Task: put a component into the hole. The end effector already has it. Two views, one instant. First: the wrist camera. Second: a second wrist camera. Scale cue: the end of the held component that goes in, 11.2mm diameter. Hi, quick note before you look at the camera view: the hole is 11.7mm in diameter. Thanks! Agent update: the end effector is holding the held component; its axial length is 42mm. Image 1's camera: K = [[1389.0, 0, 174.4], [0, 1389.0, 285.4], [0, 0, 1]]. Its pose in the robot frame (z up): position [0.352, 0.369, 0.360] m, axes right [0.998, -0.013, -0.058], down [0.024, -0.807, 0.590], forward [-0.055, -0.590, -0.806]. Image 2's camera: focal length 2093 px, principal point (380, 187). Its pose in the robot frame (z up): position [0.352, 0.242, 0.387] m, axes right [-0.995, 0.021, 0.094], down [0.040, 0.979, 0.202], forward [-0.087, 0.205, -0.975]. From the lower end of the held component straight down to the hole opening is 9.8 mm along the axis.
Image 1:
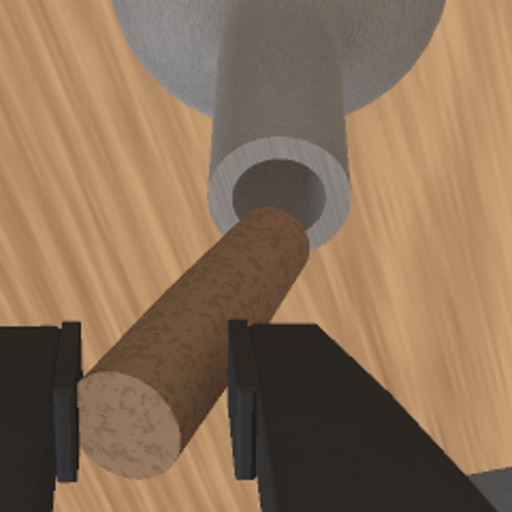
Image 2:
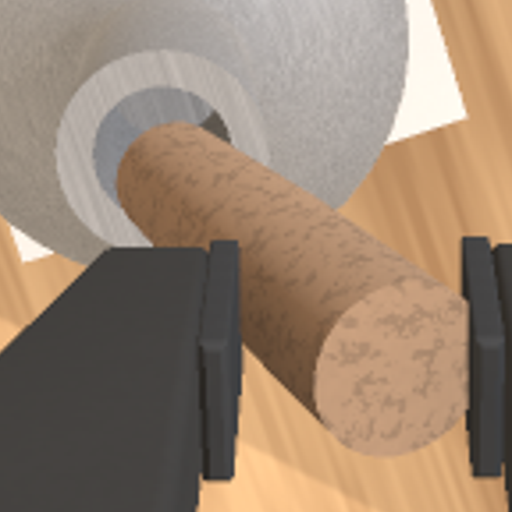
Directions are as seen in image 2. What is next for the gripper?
Tilt the component's rear end 20° to the left and 7° toward the top of the picture, pivoting on its leading end. Move the component 1 mm to the left. Then guide it straight in.
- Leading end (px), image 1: (272, 243)
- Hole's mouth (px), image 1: (278, 199)
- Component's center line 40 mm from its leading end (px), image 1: (129, 418)
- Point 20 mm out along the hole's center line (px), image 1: (279, 294)
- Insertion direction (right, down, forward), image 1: [0.06, -0.59, 0.81]
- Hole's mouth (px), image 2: (163, 154)
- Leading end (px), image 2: (172, 178)
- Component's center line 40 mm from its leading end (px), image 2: (390, 361)
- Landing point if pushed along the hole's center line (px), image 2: (172, 155)
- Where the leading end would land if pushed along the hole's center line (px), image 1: (272, 198)
